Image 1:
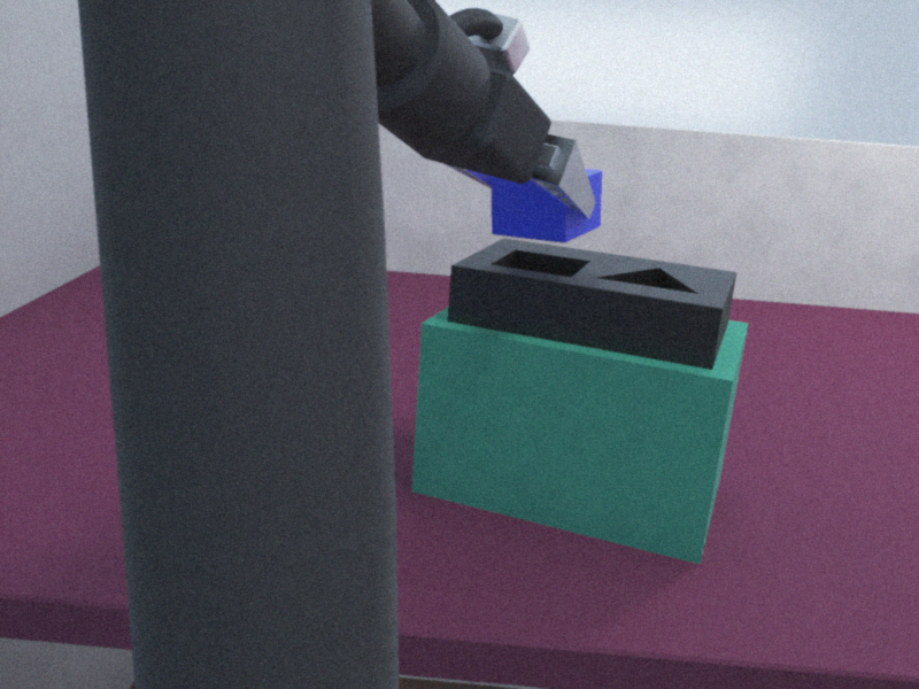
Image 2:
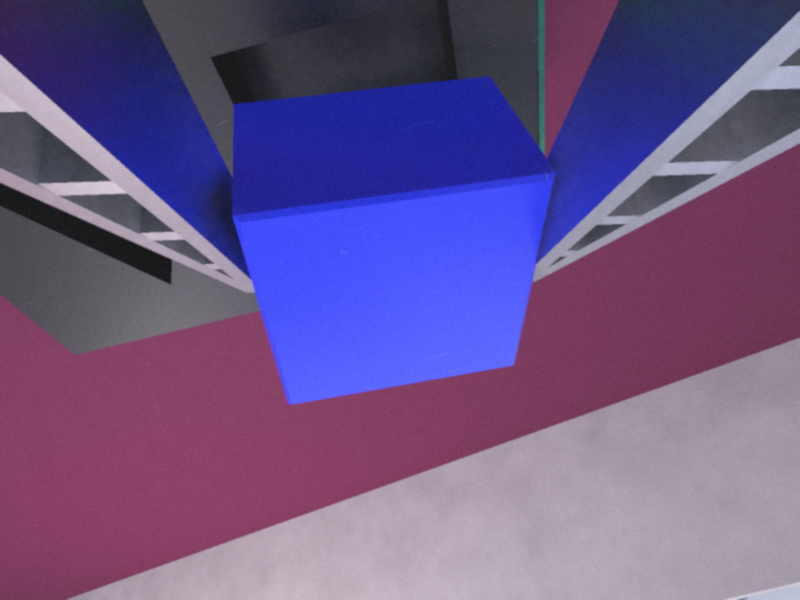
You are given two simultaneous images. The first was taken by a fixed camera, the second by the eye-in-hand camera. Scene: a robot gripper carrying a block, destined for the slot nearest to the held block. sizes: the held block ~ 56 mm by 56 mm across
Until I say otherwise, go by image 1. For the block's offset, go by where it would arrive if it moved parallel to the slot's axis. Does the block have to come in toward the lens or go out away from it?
in

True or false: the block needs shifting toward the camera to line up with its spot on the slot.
True

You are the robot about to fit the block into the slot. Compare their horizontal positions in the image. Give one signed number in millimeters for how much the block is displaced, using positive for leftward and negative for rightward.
-1.1 mm

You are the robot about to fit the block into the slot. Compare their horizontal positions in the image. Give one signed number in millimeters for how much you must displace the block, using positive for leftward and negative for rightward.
+1.1 mm

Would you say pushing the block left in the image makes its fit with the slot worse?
No

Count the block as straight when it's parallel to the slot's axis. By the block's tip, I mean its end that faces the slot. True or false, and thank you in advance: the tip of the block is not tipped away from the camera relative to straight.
False

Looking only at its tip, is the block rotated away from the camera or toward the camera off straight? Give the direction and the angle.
Away from the camera, 2°

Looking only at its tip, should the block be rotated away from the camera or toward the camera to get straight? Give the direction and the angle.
Toward the camera, 2°

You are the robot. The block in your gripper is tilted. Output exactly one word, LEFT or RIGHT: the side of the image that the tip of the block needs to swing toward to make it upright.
LEFT

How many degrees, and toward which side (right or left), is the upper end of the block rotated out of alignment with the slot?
5° to the left

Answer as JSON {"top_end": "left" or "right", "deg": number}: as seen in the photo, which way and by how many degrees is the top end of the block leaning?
{"top_end": "left", "deg": 5}
